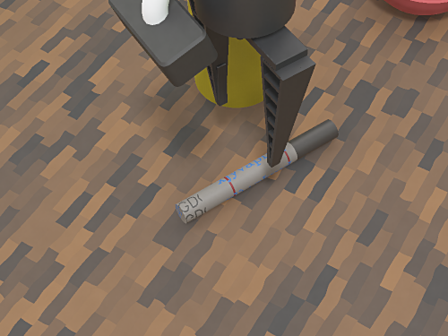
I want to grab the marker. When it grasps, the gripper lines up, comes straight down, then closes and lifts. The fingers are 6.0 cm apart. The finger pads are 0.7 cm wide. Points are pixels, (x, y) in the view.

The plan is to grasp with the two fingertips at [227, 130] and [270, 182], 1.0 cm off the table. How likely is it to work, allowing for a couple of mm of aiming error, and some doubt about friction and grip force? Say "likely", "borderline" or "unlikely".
borderline
